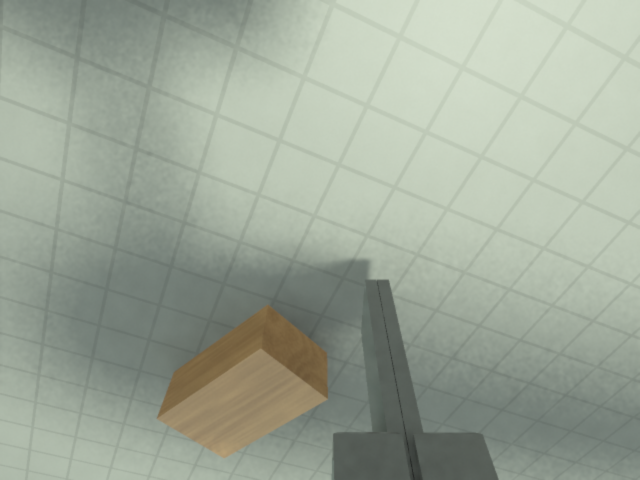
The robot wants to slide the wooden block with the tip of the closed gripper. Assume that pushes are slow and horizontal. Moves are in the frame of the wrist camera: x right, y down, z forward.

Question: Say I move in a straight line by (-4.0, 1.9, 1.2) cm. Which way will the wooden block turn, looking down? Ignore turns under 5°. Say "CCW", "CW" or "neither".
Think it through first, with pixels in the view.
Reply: The push goes from (374, 305) to (254, 354).
In the view, it goes mostly left.
The center of mass is at (245, 384).
The push's line passes above the center of mass.
Pushing left, above the center of mass, turns it counterclockwise.
Answer: CCW
